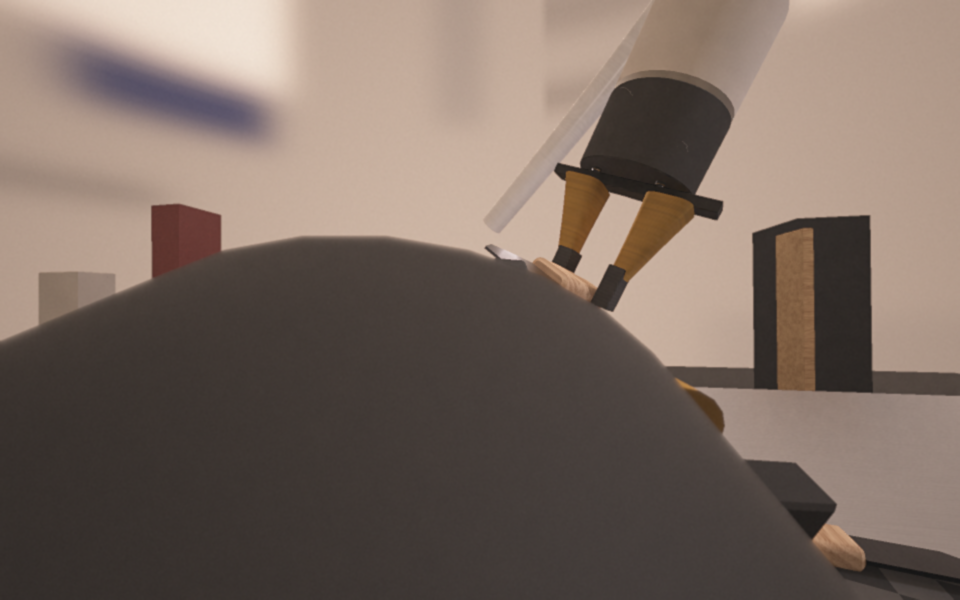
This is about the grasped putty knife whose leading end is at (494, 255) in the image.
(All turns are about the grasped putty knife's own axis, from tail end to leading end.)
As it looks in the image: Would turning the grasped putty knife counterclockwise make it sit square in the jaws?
yes
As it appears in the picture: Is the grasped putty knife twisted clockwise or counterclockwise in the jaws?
clockwise
